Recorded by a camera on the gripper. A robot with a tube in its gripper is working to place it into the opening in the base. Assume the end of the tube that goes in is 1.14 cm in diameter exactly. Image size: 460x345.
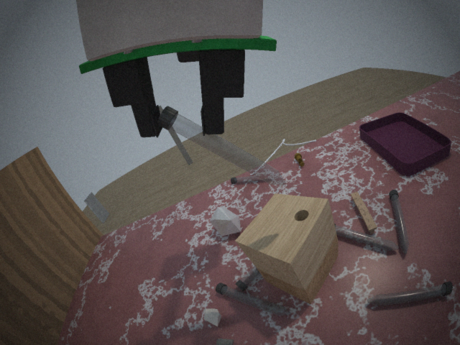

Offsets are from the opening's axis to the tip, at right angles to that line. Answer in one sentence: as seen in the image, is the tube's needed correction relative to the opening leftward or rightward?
Its needed correction is rightward.
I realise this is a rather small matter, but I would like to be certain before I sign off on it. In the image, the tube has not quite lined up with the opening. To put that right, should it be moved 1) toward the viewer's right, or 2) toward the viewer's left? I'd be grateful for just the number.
1
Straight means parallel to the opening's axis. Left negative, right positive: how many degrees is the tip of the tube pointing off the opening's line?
31°
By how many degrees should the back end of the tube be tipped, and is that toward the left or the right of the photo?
31°, toward the right.
